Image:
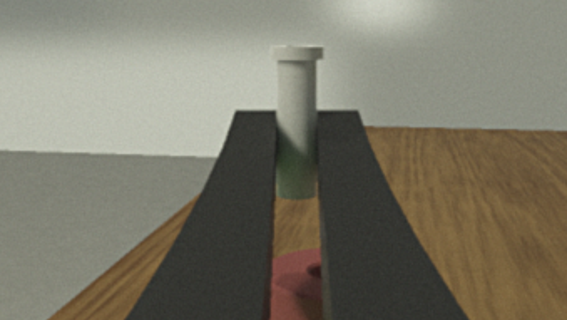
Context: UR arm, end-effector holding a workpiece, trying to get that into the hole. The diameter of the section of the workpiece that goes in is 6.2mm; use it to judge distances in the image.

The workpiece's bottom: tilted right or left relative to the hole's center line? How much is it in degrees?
0 deg
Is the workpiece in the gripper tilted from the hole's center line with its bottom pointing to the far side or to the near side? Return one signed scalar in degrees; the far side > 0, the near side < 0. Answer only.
0
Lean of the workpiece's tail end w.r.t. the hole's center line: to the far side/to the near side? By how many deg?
0 deg
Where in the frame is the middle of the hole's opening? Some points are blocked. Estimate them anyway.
[332, 270]
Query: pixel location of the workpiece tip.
[296, 194]
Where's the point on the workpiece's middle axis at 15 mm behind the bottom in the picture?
[296, 98]
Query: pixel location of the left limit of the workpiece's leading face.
[277, 194]
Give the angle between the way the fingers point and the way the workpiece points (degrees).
110
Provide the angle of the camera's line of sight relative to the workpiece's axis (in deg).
76
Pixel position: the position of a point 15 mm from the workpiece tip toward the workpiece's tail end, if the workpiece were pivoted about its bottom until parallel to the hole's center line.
[296, 98]
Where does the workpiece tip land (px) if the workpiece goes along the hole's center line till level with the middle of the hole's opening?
[296, 270]
